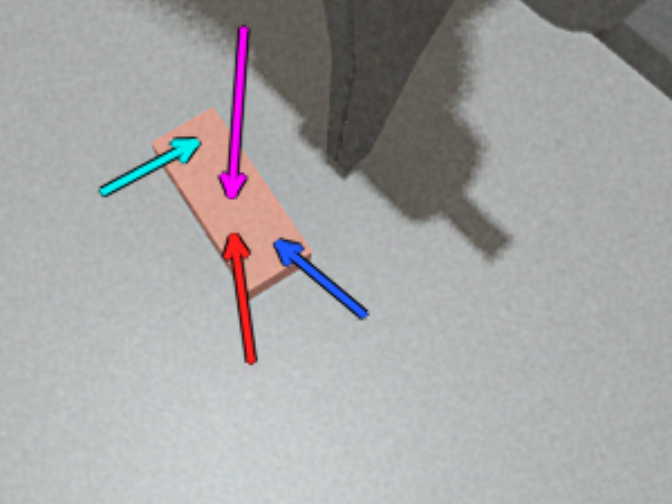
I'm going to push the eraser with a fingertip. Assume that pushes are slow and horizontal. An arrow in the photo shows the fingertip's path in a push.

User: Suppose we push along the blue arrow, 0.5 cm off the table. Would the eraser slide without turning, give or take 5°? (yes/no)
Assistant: yes
